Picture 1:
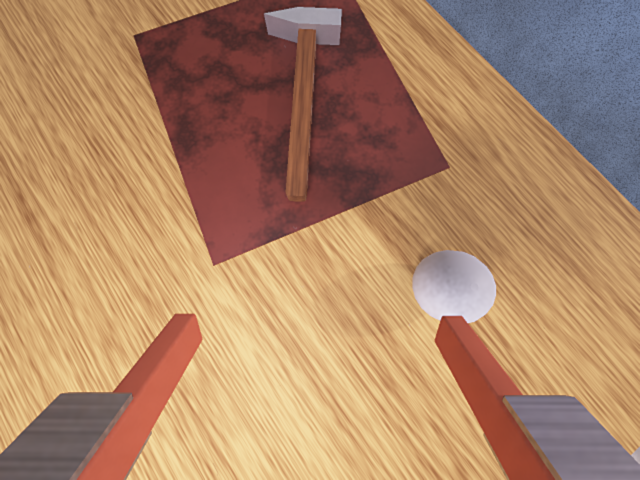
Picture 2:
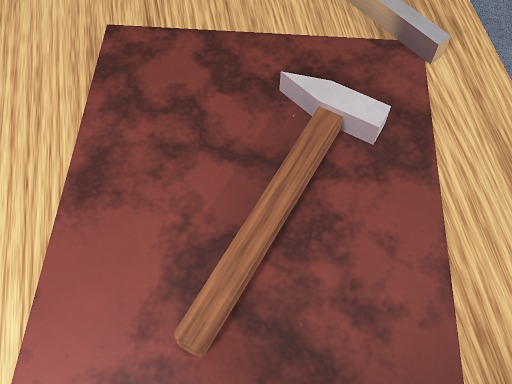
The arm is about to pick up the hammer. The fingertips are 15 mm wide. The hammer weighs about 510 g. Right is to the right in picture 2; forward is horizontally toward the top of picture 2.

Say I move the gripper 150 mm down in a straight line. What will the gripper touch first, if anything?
Nothing
